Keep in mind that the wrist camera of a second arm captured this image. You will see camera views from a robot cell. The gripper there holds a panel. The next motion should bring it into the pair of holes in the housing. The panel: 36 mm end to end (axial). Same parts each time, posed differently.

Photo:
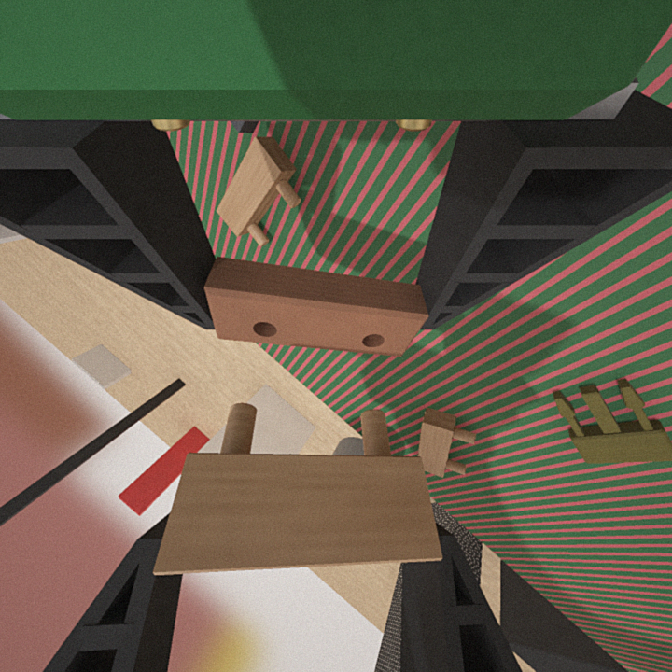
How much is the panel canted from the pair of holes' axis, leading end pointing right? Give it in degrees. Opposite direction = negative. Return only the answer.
-1
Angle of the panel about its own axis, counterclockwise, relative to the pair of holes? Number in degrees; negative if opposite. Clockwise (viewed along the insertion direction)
0
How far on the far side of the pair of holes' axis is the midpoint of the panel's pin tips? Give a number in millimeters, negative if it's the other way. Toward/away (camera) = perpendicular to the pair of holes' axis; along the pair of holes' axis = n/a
2.5
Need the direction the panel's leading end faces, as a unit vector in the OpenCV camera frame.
[-0.03, -0.79, 0.61]

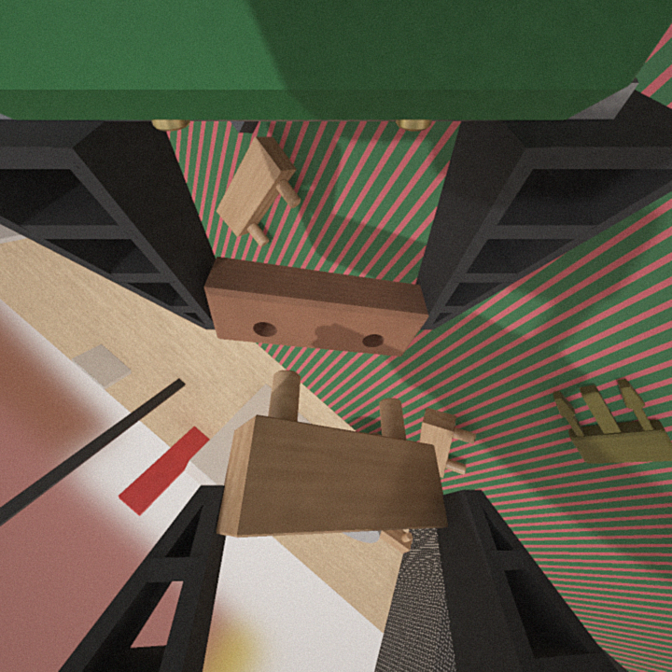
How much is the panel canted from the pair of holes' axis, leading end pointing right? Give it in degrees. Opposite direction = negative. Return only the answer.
0
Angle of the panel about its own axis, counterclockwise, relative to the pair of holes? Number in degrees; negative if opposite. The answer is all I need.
-23
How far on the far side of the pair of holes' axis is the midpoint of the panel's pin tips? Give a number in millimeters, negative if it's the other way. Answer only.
0.9
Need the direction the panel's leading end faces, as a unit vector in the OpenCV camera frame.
[0.00, -0.84, 0.54]

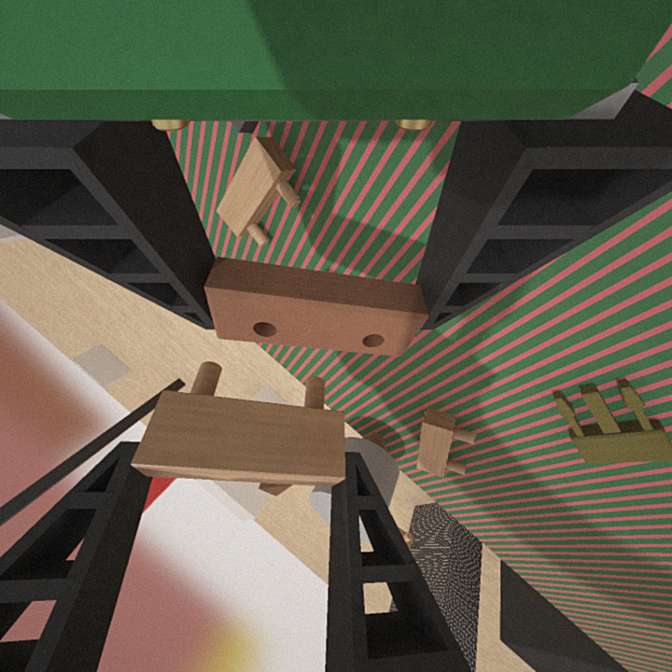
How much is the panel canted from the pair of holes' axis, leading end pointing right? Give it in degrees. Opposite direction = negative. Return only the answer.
1
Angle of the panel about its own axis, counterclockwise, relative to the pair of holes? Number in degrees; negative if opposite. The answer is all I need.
-5
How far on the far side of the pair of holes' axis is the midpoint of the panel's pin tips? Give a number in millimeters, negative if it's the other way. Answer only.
17.9
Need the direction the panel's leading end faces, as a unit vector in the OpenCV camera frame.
[0.01, -0.79, 0.61]

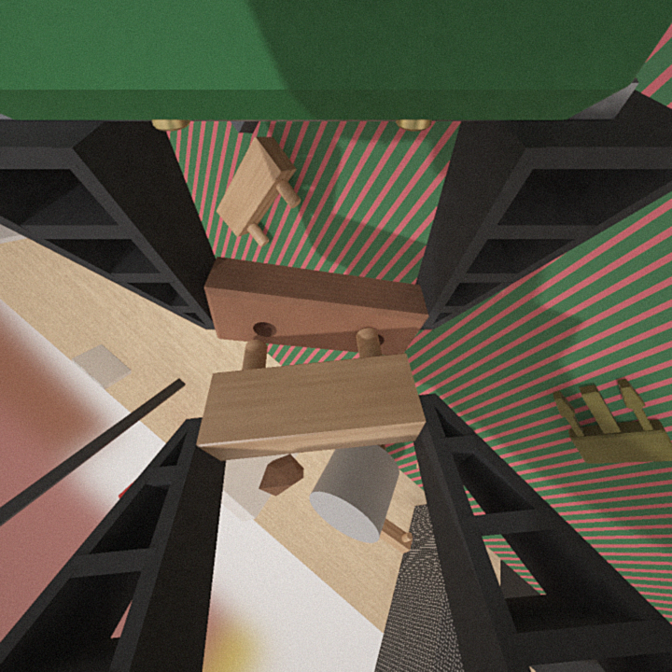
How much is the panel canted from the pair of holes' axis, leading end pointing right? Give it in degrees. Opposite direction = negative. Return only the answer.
-4
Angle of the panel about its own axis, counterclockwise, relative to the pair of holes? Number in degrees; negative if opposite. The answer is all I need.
14
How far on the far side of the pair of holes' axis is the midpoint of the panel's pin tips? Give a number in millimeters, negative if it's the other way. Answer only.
0.3
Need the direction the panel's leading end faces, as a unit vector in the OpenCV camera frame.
[-0.08, -0.79, 0.61]

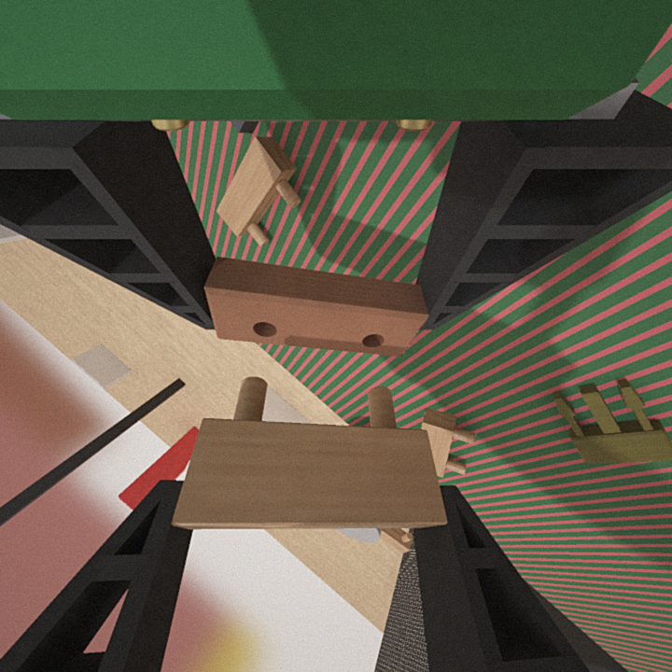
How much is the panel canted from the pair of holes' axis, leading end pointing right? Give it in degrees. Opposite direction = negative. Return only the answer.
0
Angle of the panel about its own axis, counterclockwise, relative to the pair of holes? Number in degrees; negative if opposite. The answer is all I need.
0
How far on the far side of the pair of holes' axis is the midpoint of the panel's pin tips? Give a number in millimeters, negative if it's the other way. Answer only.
0.0
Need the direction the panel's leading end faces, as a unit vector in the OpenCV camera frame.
[-0.01, -0.79, 0.61]

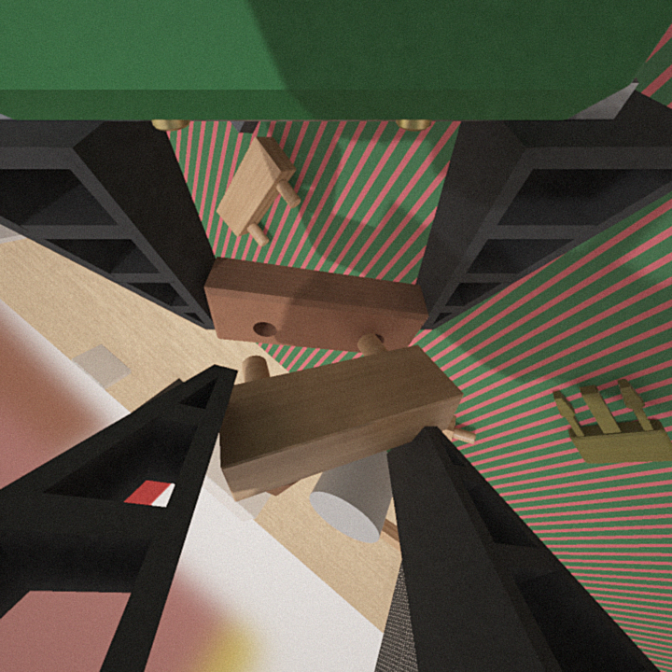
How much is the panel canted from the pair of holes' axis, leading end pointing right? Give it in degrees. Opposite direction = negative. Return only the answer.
-18
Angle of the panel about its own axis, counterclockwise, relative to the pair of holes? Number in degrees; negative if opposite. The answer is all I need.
5
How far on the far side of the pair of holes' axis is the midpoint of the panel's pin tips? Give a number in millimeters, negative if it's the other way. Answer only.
-1.4
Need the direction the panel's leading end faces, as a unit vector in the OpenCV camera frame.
[-0.35, -0.58, 0.74]

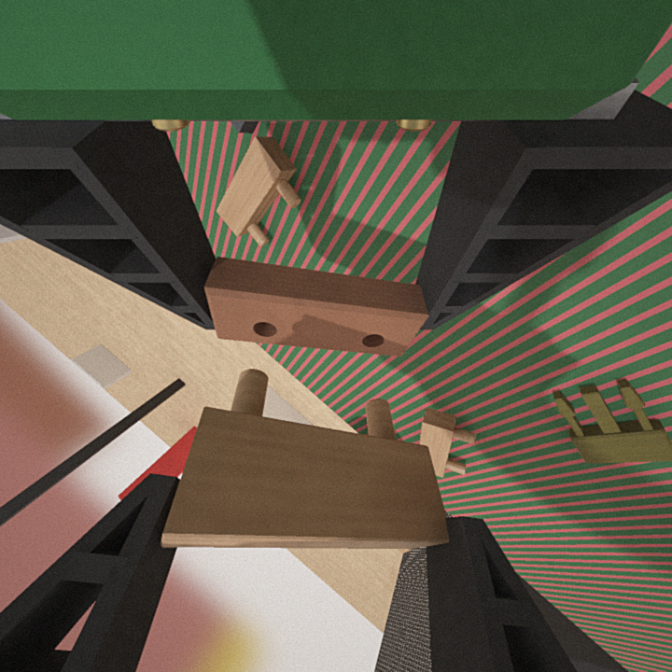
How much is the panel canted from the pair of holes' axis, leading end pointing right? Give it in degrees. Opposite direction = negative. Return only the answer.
-1
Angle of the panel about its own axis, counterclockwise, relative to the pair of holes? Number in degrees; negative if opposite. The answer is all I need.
-16
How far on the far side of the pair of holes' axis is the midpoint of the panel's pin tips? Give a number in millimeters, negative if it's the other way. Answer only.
-3.8
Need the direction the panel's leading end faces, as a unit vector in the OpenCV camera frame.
[-0.03, -0.74, 0.67]
